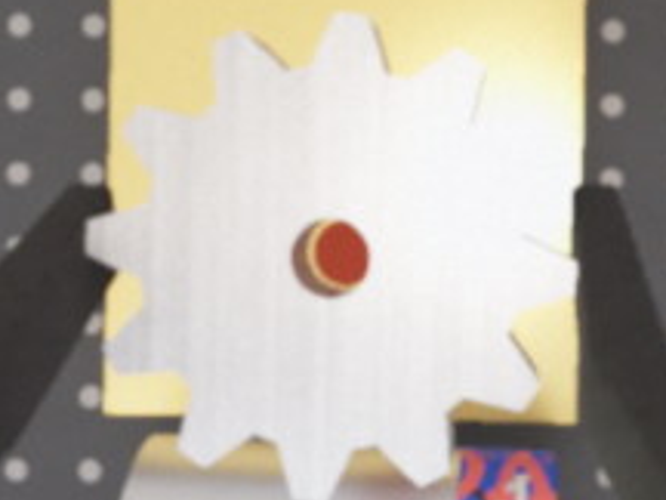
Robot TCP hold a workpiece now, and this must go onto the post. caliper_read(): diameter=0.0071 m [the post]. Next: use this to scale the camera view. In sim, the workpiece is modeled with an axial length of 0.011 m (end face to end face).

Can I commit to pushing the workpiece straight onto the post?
Yes. It's lined up and straight, so guide it straight on.
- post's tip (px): (346, 252)
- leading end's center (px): (346, 251)
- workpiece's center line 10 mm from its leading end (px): (332, 257)
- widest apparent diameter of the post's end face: 68 px
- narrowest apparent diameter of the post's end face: 67 px
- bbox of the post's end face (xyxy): [312, 218, 380, 286]
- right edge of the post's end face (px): (380, 252)
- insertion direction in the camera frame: [0.00, -0.01, 1.00]
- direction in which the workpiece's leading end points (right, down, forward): [0.00, -0.01, 1.00]
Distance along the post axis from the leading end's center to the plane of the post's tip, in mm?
Unclear when looking along the axis: roughly 0 to 2 mm. A side view would settle it.
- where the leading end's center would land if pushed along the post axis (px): (346, 251)
